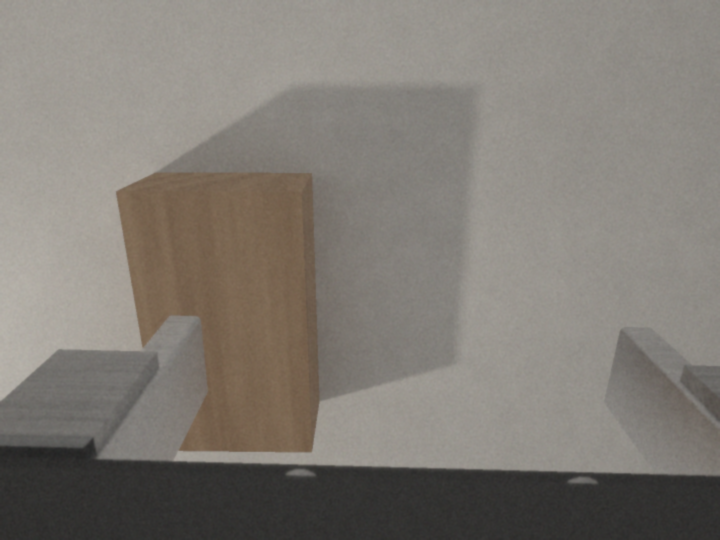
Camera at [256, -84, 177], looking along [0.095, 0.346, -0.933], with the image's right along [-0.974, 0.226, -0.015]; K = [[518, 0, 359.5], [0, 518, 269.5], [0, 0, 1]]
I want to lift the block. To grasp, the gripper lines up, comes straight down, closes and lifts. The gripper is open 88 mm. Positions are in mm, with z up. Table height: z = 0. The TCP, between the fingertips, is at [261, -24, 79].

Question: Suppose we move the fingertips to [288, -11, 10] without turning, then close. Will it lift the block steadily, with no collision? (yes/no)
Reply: no

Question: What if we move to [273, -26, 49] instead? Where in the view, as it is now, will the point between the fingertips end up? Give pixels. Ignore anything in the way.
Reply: [355, 303]

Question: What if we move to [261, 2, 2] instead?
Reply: [406, 311]
